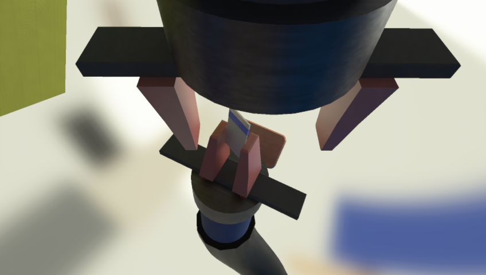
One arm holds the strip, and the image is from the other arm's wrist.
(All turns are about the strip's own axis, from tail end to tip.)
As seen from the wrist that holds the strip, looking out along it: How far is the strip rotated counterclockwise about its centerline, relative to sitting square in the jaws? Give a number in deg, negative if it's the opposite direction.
+26.2
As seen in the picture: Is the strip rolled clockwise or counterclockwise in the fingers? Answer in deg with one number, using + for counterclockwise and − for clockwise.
-26.2
